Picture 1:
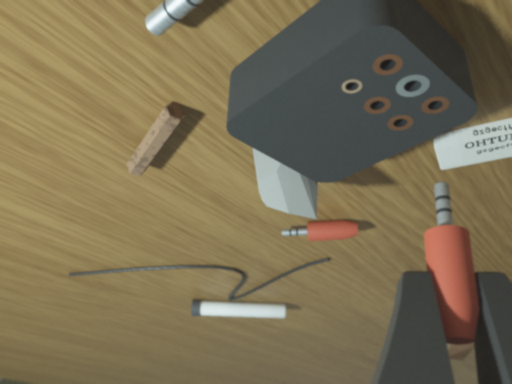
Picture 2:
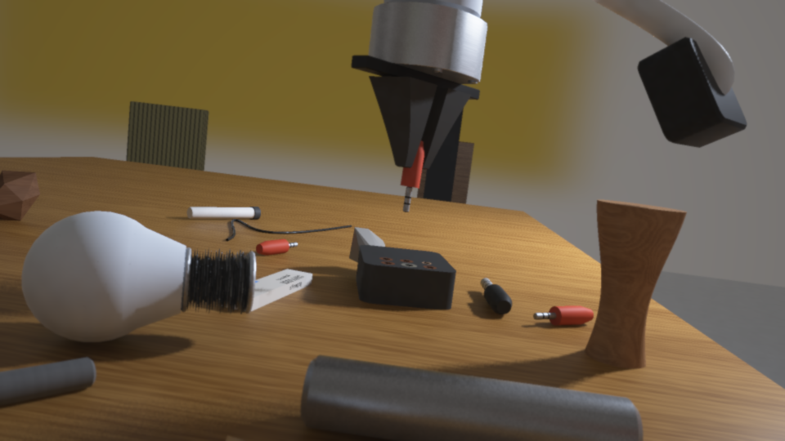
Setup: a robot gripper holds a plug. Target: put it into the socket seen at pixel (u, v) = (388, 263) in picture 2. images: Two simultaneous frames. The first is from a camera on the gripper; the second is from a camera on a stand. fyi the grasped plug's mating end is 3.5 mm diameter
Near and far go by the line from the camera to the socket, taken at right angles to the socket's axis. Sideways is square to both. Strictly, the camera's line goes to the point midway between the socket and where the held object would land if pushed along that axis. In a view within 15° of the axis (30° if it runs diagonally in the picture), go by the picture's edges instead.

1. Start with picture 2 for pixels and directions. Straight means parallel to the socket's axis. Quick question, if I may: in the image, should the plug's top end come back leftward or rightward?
It should come back 2° leftward.
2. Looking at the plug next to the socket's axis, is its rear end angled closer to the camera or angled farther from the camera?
farther
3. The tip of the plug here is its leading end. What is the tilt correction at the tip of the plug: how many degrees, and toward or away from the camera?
3° away from the camera
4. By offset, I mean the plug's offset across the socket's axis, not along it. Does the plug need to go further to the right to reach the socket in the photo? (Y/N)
N
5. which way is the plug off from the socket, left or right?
right
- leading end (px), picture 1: (441, 183)
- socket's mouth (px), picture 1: (435, 105)
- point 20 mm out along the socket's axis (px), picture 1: (445, 163)
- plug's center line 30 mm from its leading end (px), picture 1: (453, 299)
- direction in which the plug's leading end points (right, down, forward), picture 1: [0.09, -0.87, 0.48]
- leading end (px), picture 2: (405, 212)
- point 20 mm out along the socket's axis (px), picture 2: (392, 227)
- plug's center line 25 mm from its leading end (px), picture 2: (412, 166)
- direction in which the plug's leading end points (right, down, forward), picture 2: [-0.15, 0.99, 0.07]
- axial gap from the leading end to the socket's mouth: 29 mm
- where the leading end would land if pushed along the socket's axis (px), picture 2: (399, 264)
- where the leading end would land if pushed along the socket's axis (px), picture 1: (426, 94)
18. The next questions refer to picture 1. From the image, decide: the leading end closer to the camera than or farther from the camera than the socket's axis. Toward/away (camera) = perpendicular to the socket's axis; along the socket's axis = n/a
closer
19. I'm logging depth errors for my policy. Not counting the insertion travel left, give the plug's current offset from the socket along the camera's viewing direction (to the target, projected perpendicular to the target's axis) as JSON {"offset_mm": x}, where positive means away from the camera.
{"offset_mm": -6}
